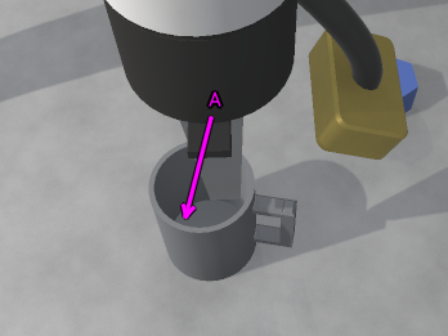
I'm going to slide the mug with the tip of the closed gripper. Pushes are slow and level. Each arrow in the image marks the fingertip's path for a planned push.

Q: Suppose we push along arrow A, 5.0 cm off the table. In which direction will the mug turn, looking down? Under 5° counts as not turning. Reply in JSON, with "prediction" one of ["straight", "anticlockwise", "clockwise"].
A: {"prediction": "anticlockwise"}
